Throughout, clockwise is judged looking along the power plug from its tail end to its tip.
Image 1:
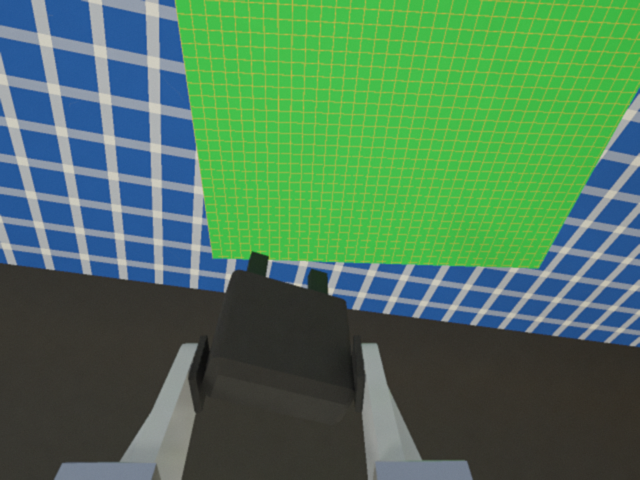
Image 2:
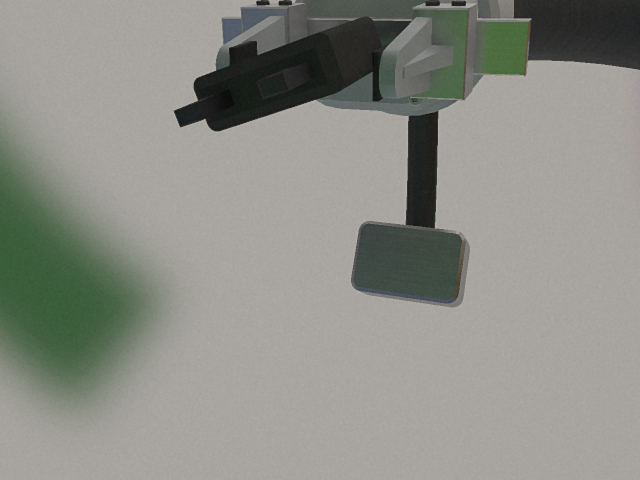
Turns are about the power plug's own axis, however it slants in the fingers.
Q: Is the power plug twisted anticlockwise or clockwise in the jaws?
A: clockwise

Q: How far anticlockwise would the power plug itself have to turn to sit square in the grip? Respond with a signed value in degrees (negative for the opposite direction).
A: 19
